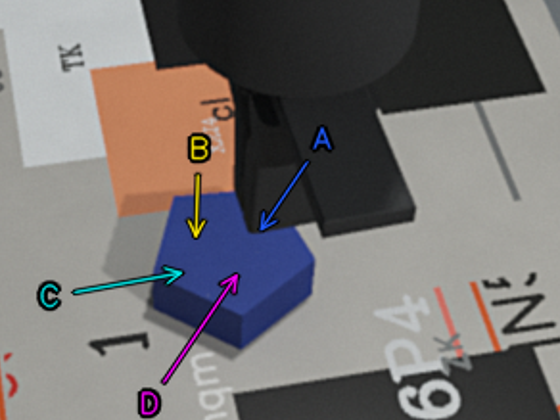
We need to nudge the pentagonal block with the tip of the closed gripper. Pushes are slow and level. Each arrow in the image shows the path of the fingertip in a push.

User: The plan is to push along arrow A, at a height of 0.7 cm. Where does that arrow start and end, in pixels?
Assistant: From (307, 161) to (261, 229)

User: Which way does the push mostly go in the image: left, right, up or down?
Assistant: down

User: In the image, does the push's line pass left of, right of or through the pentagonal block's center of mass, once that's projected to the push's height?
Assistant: Through it

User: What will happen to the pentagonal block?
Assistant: It slides along with almost no turn.
